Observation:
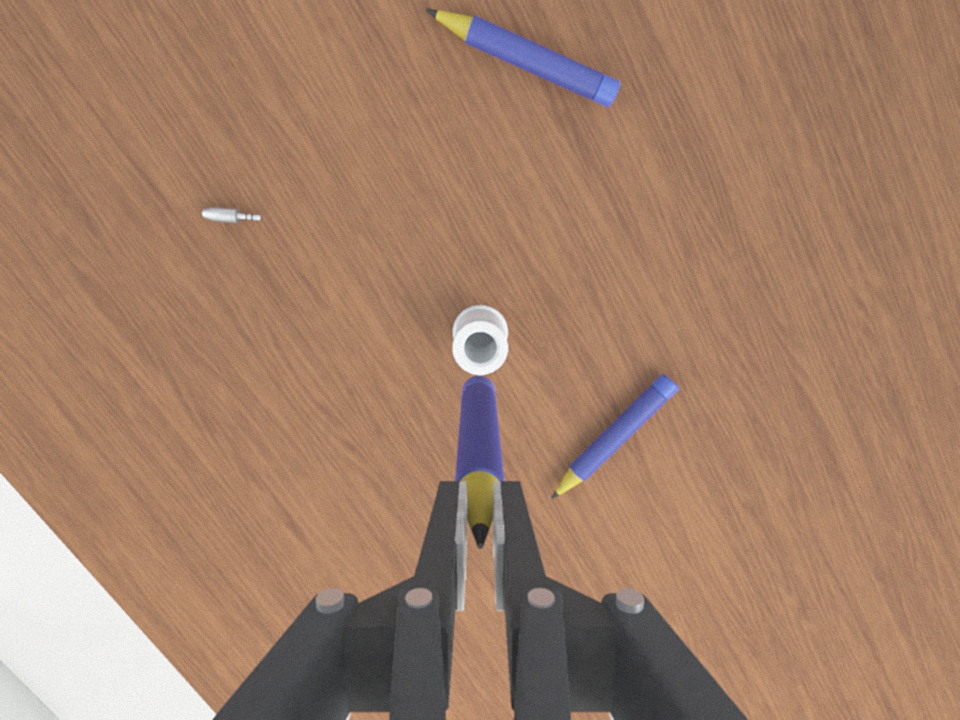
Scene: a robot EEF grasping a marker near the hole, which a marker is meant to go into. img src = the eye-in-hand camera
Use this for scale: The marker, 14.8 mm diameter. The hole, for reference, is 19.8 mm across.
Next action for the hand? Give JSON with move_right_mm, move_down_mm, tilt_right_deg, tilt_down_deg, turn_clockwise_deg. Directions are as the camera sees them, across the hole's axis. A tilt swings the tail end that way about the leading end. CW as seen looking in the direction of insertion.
{"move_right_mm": 0.8, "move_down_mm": 0.0, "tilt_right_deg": 0, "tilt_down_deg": 0, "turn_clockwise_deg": 0}
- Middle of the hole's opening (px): (480, 348)
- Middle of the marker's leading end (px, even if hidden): (478, 390)
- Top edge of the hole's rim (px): (480, 331)
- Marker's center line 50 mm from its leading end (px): (479, 434)
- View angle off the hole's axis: 14.2°
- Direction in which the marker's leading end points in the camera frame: [-0.01, -0.26, 0.96]
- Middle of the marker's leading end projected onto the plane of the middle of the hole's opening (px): (478, 348)
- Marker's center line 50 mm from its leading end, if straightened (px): (478, 434)
